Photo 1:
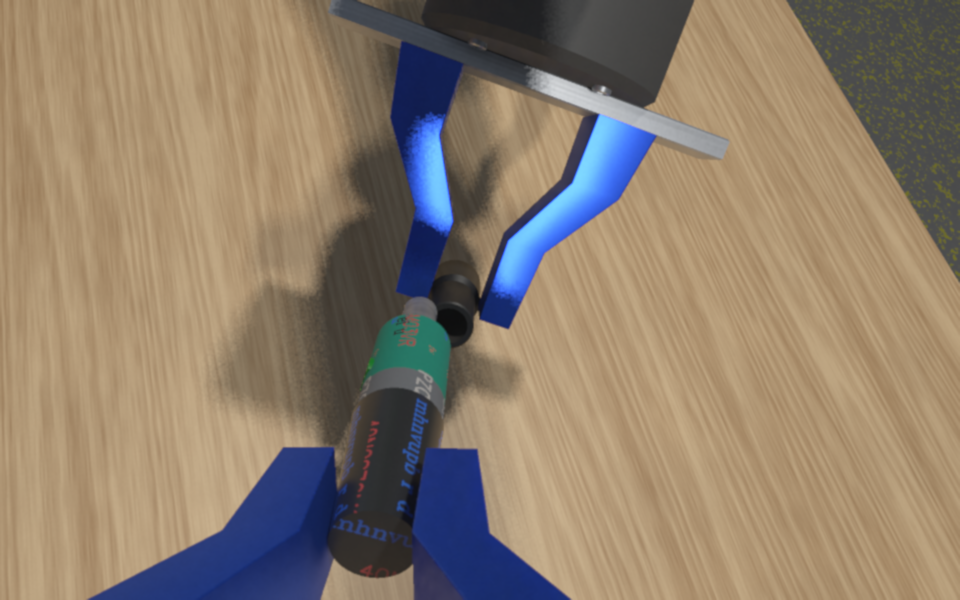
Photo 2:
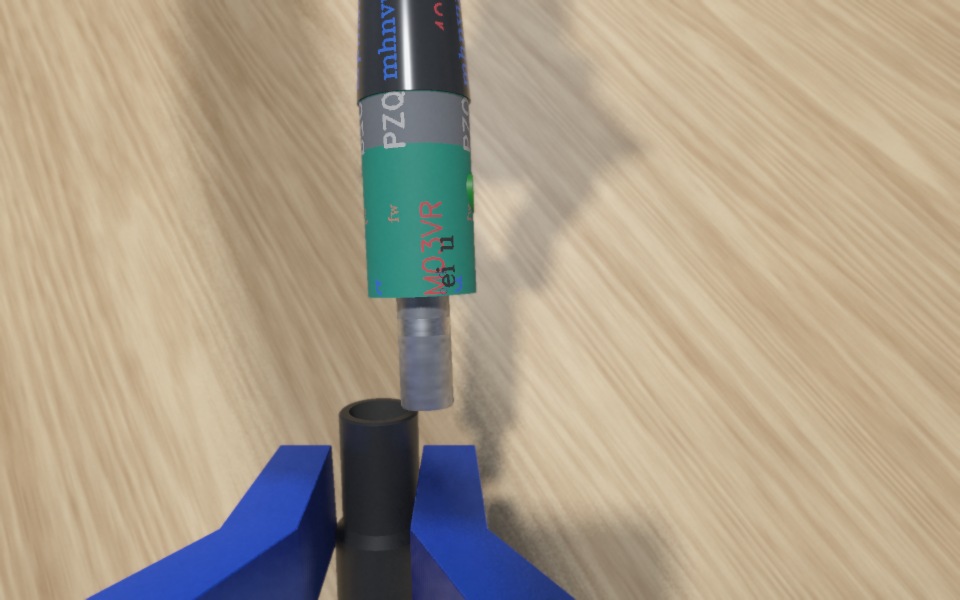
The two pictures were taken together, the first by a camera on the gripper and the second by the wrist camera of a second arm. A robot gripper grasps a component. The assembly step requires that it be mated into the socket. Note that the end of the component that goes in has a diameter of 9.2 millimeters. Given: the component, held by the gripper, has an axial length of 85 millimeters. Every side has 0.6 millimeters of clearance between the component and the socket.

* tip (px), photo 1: [420, 311]
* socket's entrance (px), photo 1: [448, 325]
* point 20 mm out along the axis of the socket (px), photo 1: [444, 353]
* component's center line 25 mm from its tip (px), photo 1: [410, 358]
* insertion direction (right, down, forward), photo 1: [0.01, -0.32, 0.95]
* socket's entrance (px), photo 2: [378, 409]
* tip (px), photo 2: [427, 405]
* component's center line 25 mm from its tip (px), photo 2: [421, 262]
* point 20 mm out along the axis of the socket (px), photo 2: [375, 299]
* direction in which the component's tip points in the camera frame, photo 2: [0.04, 1.00, 0.05]
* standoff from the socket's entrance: 1.4 mm
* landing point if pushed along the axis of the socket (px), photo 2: [427, 413]
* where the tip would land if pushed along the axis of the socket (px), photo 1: [420, 309]
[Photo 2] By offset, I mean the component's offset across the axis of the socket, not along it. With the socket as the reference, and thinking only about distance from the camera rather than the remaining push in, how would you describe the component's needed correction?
Further from the camera
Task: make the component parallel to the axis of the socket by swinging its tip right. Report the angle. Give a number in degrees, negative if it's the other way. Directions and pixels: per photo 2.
-1
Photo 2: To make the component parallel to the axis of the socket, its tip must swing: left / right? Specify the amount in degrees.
1° left
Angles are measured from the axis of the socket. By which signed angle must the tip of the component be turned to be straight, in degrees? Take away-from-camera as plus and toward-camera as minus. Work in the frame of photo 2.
+8°
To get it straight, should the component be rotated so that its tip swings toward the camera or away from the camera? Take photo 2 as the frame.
Away from the camera
